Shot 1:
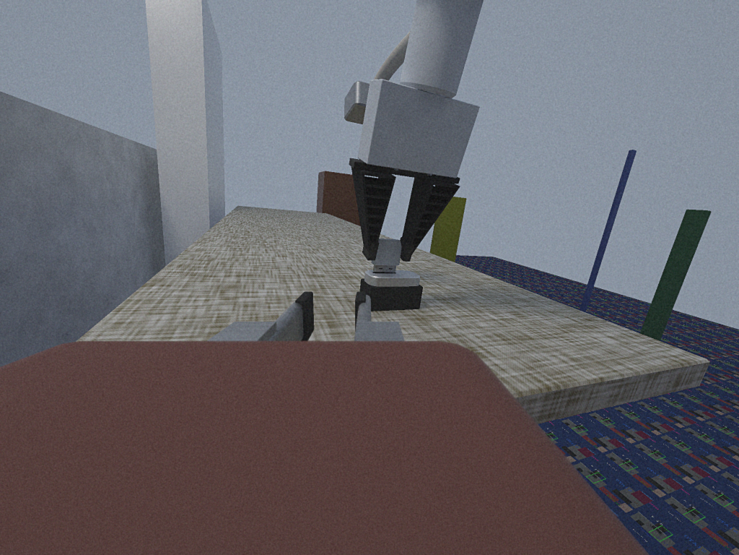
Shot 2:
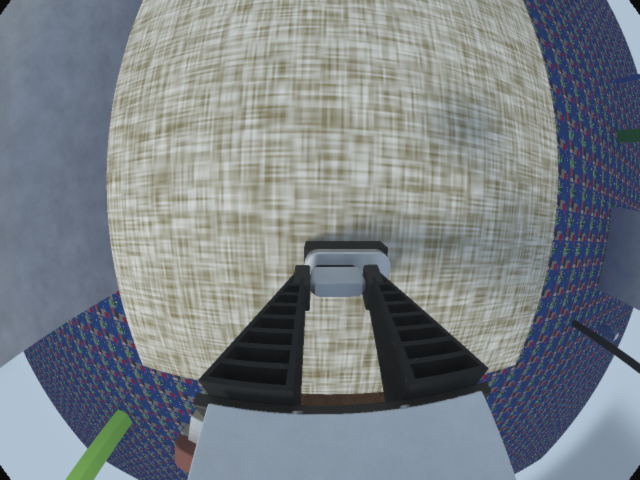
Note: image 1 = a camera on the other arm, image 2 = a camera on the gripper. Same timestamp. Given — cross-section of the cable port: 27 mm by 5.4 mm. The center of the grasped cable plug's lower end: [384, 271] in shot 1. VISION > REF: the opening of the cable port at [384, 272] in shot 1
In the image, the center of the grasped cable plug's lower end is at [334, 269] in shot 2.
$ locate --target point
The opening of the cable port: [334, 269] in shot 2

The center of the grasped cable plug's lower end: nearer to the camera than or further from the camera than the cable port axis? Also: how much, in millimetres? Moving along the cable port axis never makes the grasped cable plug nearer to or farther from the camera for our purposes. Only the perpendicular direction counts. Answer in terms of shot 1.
0.0 mm
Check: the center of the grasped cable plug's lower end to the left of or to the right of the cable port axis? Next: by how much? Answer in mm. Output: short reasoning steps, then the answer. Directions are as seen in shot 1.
Leading end at [384, 271], cable port at [384, 272]
Gap along the axis ≈ 1.2 mm
Pushed straight in, it lands at [384, 272]
Its miss has a component of 0.1 px to the left
Scale that way ≈ 0.93 px/mm
Offset = 0.1 / 0.93 = 0.1 mm
=> 0.1 mm left
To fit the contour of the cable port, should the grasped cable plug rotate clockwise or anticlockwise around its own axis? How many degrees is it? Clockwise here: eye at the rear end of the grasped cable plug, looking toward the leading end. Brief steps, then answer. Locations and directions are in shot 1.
Across its leading end, its midline runs from [373, 271] to [395, 271]
Matched to the cable port, that would run from [373, 271] to [395, 271]
So it's rolled about 0°
=> 0°
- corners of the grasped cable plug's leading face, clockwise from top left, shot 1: [372, 270], [394, 271], [396, 272], [374, 271]
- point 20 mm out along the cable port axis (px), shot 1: [386, 254]
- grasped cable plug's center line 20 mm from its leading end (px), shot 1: [386, 253]
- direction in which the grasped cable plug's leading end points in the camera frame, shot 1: [-0.11, 0.96, 0.25]
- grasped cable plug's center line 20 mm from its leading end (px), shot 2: [336, 280]
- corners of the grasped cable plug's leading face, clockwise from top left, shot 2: [315, 266], [353, 266], [353, 272], [315, 273]
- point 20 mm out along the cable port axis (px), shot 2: [336, 279]
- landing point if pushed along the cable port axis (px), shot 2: [334, 269]
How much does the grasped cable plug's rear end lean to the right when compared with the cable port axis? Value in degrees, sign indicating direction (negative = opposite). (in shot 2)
0
